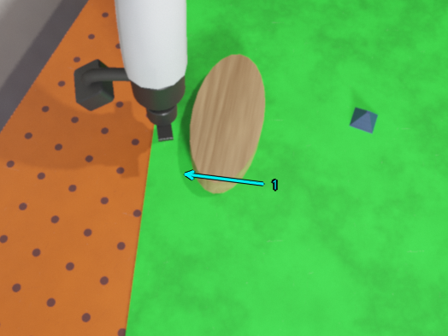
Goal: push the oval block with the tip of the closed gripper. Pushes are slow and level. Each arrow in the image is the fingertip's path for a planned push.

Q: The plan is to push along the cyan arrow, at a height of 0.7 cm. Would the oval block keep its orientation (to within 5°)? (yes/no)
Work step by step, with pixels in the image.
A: The push goes from (262, 183) to (185, 174).
In the image, it goes mostly left.
The center of mass is at (227, 121).
The push's line passes below the center of mass.
Pushing left, below the center of mass, turns it clockwise.
Answer: no
